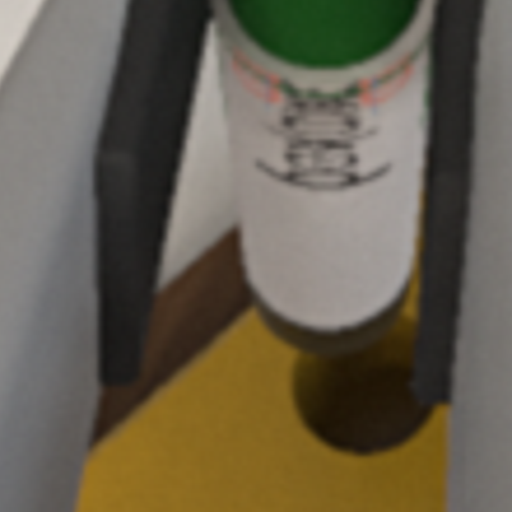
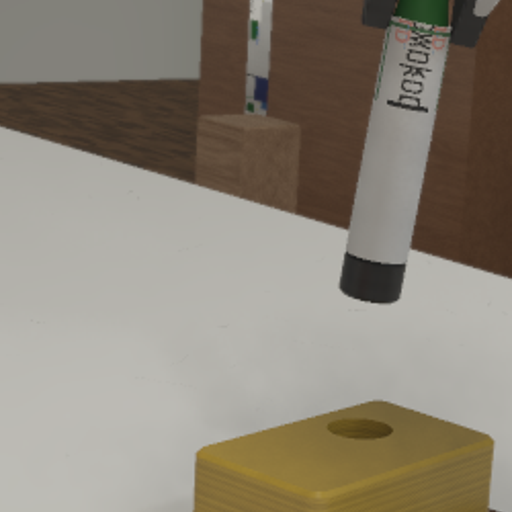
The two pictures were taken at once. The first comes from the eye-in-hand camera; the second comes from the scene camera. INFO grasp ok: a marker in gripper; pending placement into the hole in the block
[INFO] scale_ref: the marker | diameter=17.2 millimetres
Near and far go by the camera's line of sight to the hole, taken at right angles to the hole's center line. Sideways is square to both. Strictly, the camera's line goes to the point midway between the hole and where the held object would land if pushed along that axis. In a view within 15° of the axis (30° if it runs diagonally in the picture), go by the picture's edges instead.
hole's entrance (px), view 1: (366, 379)
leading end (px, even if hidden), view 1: (329, 278)
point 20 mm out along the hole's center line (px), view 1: (348, 336)
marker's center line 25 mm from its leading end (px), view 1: (328, 203)
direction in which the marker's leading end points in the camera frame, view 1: [-0.08, 0.42, 0.90]
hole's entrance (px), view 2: (359, 428)
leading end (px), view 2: (368, 295)
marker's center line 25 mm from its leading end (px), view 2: (385, 209)
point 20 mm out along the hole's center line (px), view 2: (364, 361)
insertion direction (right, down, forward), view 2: [-0.12, 0.96, 0.27]
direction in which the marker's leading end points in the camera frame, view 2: [-0.23, 0.95, 0.23]
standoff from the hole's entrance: 38.8 mm
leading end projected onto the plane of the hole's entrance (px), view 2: (359, 427)
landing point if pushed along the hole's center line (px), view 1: (367, 368)

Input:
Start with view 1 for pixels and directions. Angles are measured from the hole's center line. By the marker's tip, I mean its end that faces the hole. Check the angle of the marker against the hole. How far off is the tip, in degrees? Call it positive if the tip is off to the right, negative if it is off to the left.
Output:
-6°

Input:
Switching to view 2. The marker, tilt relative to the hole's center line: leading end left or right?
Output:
left

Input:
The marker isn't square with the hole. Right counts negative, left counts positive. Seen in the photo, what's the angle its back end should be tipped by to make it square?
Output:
7°
